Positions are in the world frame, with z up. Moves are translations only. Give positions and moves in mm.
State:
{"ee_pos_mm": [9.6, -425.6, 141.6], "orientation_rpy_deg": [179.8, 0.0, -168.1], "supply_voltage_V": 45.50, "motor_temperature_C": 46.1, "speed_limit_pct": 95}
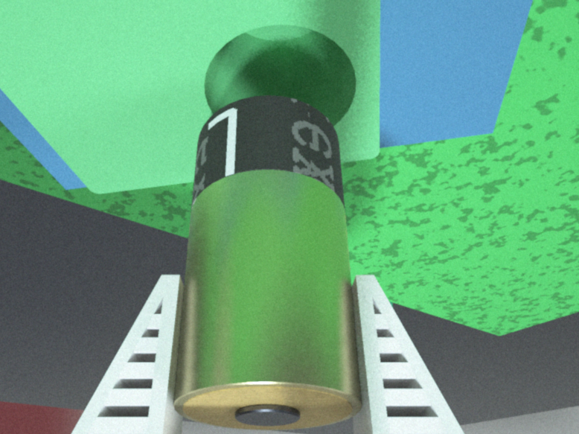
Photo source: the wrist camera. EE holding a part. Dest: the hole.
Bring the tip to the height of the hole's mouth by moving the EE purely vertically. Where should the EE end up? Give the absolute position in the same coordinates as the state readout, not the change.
[9.6, -425.6, 128.2]

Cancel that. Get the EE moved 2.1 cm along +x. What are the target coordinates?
[30.6, -425.6, 141.6]
